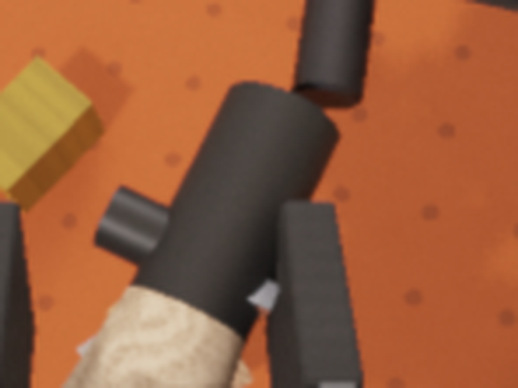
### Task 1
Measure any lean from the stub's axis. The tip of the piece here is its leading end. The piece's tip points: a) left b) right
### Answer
b
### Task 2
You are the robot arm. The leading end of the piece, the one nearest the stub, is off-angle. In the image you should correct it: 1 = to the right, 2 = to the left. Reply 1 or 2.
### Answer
2
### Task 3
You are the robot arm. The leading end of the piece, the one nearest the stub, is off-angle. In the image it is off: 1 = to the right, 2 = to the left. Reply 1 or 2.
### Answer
1
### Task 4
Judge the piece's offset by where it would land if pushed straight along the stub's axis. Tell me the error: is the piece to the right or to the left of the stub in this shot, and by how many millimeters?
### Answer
To the left, 4.8 millimeters
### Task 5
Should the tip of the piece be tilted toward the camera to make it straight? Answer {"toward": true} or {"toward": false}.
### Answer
{"toward": true}
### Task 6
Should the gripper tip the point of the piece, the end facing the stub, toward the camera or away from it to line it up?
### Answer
Toward the camera
